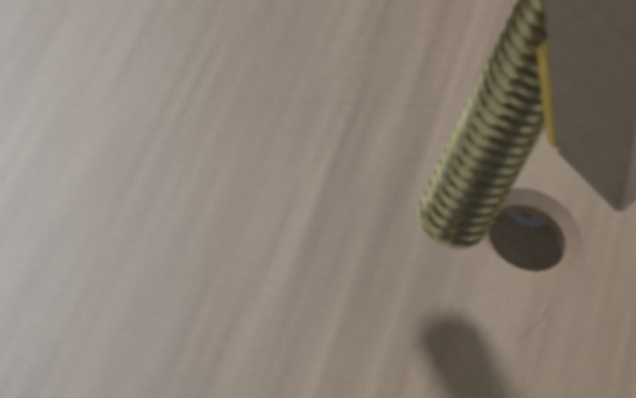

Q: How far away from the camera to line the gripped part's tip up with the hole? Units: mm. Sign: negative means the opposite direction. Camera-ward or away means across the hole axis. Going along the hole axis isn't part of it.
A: 9.8
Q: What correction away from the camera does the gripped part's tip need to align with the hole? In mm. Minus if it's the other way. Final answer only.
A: 9.8
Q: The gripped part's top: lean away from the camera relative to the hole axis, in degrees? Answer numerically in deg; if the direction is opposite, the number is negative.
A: -1
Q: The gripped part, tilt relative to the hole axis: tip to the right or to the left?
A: Left
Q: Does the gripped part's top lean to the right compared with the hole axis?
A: Yes
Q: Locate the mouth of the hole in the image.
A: x=530, y=230
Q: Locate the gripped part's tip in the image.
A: x=452, y=219
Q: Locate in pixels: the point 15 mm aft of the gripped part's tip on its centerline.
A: x=513, y=102
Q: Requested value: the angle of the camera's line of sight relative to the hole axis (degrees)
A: 41 deg
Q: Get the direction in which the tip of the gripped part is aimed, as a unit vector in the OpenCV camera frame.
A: [-0.36, 0.54, 0.76]
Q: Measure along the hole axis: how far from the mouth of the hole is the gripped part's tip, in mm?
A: 8.3 mm
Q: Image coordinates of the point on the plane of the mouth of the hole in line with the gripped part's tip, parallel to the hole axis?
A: x=425, y=278
